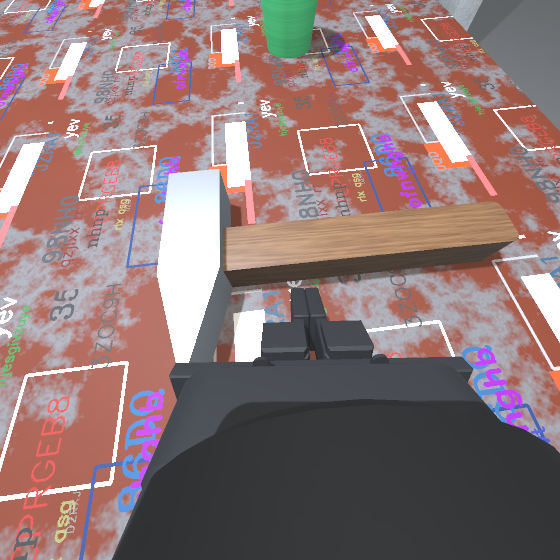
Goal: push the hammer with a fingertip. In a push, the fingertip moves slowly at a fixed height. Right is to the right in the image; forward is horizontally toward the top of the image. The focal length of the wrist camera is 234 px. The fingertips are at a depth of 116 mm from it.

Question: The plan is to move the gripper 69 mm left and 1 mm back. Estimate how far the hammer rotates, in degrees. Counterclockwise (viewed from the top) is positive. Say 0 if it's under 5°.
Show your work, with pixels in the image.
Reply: The push goes from (304, 303) to (165, 307).
In the image, it goes mostly left.
The center of mass is at (213, 251). Projected to the push's height, it's at (208, 242).
The push's line passes below the center of mass.
Pushing left, below the center of mass, turns it clockwise.
Answer: -26
